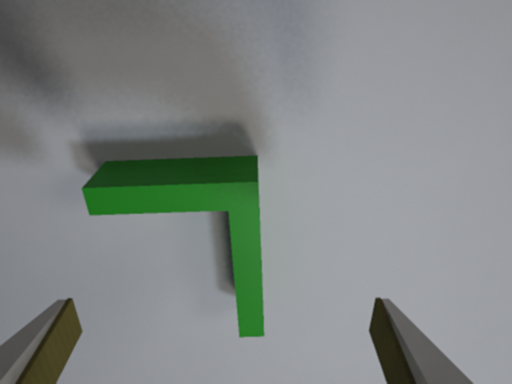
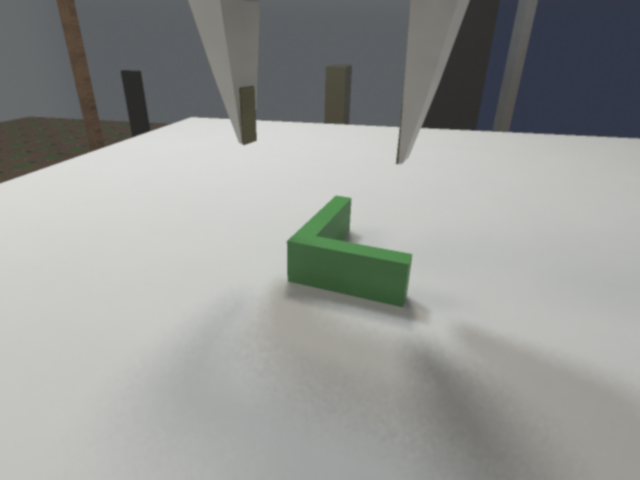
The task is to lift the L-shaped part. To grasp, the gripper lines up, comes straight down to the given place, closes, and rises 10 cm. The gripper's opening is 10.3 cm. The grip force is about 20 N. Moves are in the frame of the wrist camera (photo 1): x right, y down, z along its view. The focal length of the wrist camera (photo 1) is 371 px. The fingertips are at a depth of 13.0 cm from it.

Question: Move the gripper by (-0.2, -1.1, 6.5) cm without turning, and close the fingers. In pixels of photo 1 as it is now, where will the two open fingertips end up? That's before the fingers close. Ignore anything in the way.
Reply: (133, 252) and (328, 252)

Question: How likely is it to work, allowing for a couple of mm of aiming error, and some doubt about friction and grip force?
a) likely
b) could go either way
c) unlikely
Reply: a

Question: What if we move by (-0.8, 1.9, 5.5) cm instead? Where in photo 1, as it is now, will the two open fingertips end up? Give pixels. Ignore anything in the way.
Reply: (115, 316) and (322, 316)

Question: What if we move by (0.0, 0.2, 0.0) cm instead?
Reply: (78, 320) and (371, 320)

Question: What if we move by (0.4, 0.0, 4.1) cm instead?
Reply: (130, 285) and (353, 285)

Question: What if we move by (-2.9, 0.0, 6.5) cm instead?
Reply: (82, 273) and (278, 273)

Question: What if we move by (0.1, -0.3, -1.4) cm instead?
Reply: (61, 320) and (388, 319)

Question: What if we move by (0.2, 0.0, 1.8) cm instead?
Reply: (105, 299) and (362, 299)

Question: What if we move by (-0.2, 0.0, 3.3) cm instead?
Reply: (110, 289) and (343, 289)
